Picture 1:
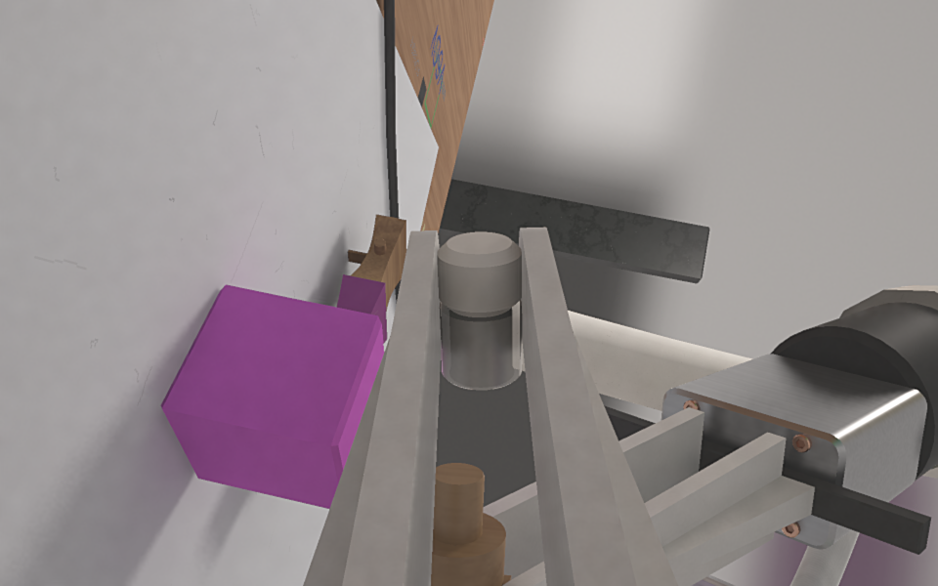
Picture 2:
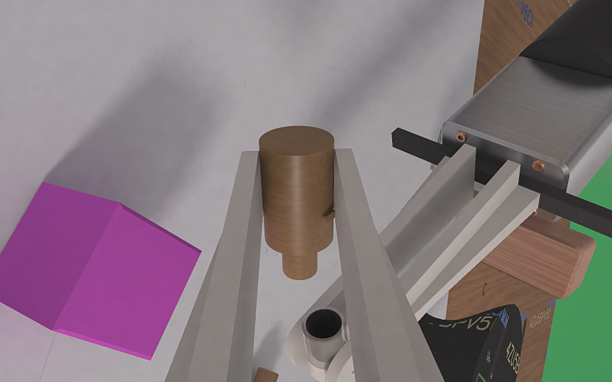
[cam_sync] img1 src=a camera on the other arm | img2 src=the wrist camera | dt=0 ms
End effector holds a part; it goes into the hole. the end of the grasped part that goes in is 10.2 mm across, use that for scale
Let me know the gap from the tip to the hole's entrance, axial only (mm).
22.8 mm

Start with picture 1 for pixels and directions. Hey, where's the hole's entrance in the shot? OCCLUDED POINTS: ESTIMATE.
[481, 371]

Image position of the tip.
[457, 473]

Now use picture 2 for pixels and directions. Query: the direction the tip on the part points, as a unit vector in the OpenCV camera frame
[0.01, 0.88, 0.48]

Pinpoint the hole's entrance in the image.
[323, 323]

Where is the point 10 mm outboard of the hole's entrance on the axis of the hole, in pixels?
[320, 302]

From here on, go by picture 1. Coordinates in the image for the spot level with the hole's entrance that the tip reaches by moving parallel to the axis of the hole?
[454, 366]

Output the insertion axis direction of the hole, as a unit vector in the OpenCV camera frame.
[-0.02, -0.92, -0.39]

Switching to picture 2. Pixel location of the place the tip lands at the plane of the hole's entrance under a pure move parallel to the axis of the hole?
[308, 319]

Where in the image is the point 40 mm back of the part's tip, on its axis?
[296, 144]

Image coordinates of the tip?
[300, 270]

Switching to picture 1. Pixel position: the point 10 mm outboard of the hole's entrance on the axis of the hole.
[482, 420]

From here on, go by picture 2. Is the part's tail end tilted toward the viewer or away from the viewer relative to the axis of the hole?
Away

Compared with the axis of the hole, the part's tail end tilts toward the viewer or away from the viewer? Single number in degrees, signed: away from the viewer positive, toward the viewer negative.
10

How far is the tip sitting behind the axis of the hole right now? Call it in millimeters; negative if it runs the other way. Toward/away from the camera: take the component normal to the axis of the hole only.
2.5

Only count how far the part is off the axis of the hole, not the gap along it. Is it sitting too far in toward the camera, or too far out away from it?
Too far out away from it
